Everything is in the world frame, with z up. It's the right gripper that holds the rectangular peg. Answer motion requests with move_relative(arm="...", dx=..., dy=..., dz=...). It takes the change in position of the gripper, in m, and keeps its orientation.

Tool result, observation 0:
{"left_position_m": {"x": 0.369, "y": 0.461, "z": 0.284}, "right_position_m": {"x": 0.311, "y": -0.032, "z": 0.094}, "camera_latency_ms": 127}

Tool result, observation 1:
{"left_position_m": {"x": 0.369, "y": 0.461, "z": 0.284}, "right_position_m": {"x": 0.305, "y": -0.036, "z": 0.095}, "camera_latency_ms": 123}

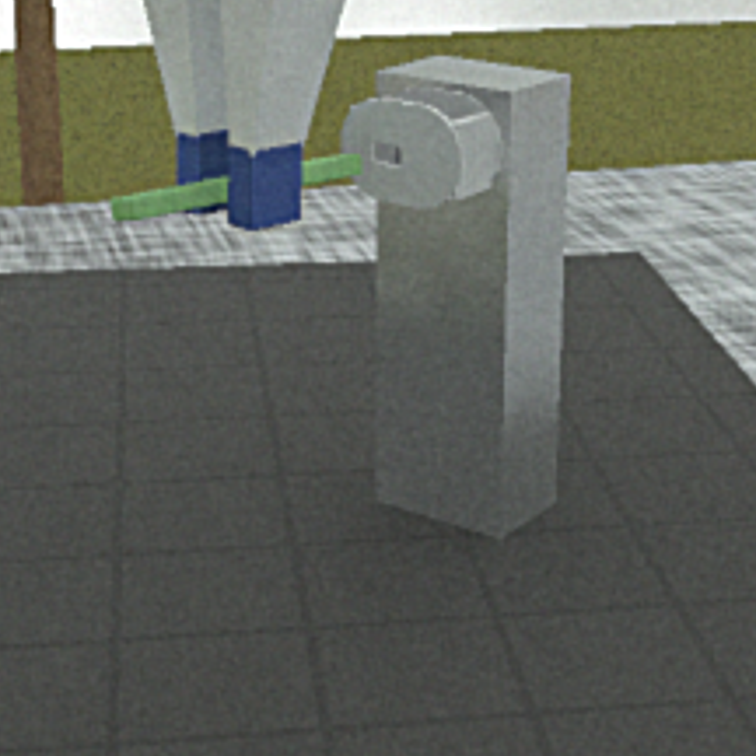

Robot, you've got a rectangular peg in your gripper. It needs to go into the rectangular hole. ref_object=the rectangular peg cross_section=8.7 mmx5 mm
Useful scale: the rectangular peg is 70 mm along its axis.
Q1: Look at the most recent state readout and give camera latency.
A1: 123 ms
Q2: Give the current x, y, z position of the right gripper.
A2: {"x": 0.305, "y": -0.036, "z": 0.095}
